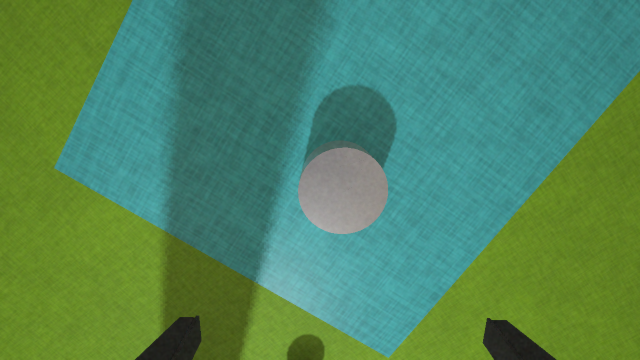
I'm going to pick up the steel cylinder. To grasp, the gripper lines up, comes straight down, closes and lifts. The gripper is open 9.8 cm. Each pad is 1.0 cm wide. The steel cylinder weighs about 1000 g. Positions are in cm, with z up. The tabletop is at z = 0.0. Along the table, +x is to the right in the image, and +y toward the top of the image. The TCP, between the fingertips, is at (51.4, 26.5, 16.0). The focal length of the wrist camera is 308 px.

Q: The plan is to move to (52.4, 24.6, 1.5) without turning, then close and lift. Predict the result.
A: It slips out as the fingers close.
